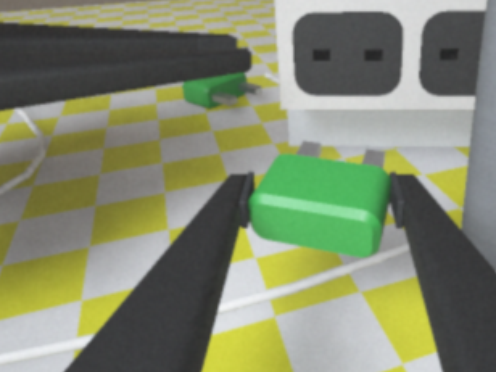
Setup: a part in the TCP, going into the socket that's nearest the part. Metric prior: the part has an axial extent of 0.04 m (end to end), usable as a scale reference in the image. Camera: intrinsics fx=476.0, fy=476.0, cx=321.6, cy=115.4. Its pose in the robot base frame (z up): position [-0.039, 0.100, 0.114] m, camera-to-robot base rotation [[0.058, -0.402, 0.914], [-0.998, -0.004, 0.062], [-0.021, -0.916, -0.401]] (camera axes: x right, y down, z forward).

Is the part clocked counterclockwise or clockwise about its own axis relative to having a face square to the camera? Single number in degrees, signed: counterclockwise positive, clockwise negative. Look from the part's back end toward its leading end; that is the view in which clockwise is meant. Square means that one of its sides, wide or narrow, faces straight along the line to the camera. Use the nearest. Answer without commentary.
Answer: 18
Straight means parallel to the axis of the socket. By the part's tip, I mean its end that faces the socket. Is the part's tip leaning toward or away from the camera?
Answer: It's leaning toward the camera.
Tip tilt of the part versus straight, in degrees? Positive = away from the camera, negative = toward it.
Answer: -6°
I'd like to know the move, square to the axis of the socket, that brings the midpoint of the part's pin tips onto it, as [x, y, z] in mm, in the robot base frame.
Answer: [0.0, -0.8, 17.8]
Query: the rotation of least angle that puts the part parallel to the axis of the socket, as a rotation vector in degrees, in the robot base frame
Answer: [0, 5, 12]
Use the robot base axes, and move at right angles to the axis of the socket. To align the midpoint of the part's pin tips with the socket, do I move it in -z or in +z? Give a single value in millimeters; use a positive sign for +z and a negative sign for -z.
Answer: 17.8
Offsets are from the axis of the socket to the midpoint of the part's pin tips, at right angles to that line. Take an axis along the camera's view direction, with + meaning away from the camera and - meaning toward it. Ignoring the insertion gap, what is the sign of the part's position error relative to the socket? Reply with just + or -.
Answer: +
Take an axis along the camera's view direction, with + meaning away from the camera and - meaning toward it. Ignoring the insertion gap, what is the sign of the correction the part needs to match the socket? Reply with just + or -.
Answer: -
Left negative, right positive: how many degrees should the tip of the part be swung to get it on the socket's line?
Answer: -12°
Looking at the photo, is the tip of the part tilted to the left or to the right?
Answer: To the right.
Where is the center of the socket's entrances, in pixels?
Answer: [347, 55]
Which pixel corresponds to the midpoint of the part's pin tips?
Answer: [343, 150]
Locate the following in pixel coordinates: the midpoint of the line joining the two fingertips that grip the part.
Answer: [322, 183]
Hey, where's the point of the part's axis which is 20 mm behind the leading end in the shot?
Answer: [329, 185]
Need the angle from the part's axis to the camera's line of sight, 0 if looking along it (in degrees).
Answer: 35
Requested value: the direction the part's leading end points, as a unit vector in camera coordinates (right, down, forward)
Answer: [0.26, -0.48, 0.84]
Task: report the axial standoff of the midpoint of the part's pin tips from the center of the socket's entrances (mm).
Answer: 51.9
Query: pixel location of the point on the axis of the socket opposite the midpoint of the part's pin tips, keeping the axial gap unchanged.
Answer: [346, 101]
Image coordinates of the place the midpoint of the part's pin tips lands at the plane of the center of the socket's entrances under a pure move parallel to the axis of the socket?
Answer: [345, 94]
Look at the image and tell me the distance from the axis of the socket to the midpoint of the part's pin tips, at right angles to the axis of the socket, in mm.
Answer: 17.9
